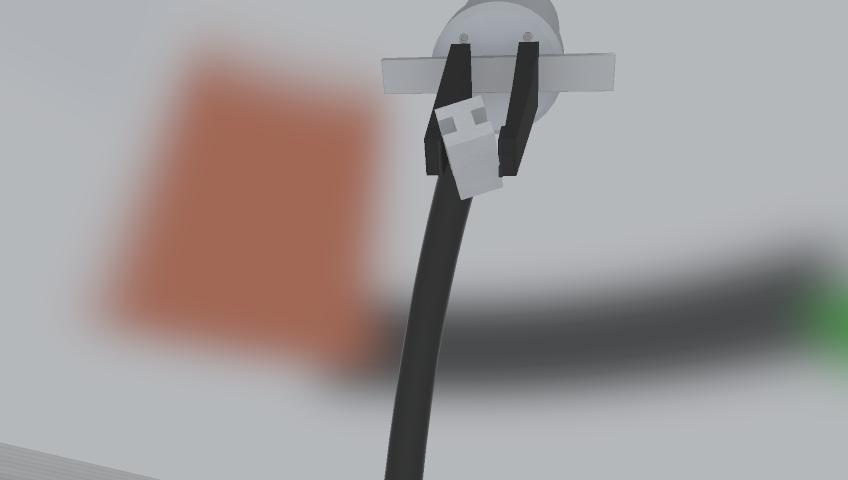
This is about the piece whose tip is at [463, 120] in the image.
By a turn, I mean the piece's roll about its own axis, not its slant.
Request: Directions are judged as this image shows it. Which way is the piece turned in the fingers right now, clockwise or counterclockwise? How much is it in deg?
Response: 20° counterclockwise
